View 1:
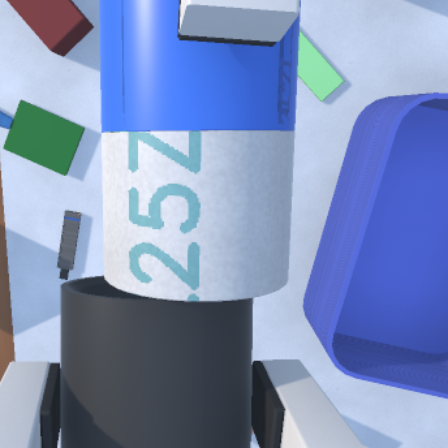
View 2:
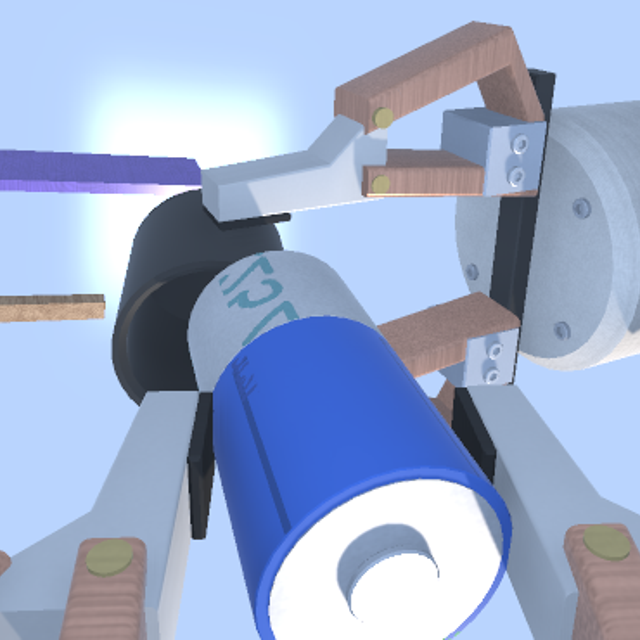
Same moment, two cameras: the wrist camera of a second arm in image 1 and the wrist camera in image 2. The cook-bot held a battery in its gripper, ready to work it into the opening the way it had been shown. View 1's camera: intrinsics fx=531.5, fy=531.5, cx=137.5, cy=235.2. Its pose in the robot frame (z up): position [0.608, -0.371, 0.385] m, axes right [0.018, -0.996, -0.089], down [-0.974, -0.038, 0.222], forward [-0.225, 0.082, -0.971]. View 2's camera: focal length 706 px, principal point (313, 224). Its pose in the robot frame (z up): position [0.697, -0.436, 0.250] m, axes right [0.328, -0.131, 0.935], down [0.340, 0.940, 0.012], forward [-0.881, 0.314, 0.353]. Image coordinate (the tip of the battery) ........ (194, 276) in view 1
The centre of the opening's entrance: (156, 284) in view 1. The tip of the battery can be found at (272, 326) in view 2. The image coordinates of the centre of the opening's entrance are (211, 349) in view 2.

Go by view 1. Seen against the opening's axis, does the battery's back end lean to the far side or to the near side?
near side
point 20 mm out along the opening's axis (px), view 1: (156, 186)
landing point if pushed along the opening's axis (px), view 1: (194, 293)
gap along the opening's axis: 3.2 mm

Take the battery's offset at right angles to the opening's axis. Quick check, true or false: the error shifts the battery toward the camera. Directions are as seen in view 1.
True

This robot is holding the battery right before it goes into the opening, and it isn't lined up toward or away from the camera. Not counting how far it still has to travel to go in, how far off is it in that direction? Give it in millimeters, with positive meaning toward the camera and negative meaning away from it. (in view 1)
+11.2 mm
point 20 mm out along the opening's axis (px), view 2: (213, 409)
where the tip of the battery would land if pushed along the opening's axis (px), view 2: (270, 318)
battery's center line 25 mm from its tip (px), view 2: (307, 402)

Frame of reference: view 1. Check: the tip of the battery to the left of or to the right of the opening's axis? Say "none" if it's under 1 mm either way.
right

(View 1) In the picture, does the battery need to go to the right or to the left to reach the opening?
It needs to go to the left.
